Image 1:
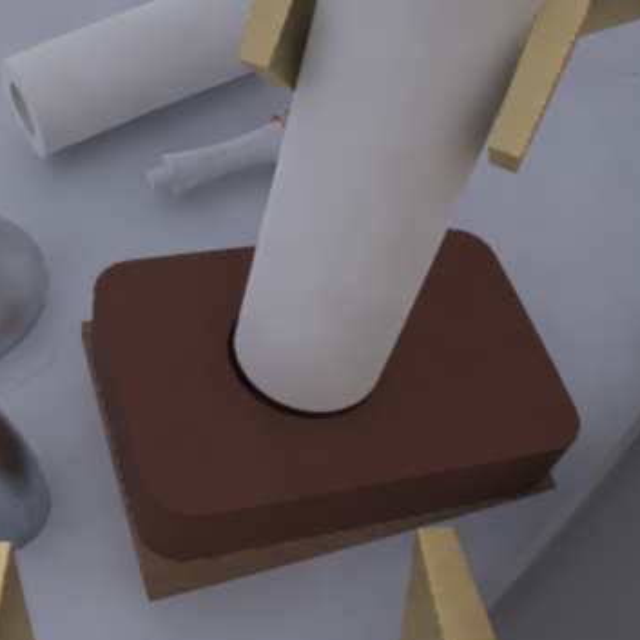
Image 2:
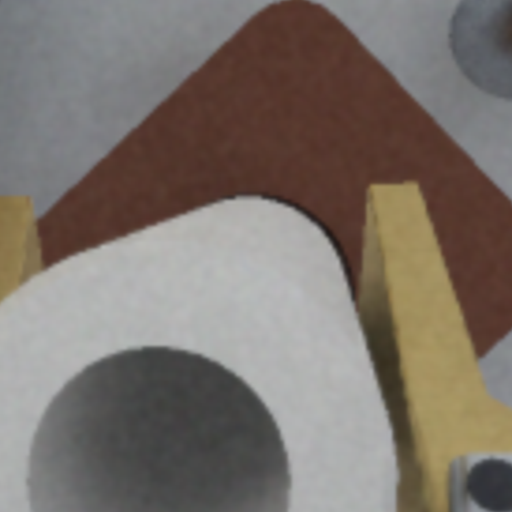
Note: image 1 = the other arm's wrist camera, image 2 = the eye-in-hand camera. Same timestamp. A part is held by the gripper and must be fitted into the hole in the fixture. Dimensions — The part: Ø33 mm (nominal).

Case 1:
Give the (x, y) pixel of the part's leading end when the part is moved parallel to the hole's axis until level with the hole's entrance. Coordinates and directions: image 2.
[248, 295]
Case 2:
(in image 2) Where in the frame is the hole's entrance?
[252, 295]
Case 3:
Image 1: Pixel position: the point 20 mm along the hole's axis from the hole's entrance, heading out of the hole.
[324, 295]
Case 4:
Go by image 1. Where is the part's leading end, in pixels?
[309, 349]
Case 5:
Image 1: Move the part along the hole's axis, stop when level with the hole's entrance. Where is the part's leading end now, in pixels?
[306, 355]
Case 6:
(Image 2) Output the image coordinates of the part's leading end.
[247, 296]
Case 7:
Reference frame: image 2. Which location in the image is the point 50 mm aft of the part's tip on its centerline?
[227, 338]
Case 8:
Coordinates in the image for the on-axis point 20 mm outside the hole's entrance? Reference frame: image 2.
[246, 309]
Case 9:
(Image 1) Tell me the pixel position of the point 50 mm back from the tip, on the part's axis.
[366, 184]
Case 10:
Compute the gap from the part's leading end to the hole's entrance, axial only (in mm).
2.3 mm
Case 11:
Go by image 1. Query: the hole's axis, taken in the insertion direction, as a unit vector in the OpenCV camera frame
[-0.12, 0.48, 0.87]
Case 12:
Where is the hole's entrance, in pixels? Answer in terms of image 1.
[304, 353]
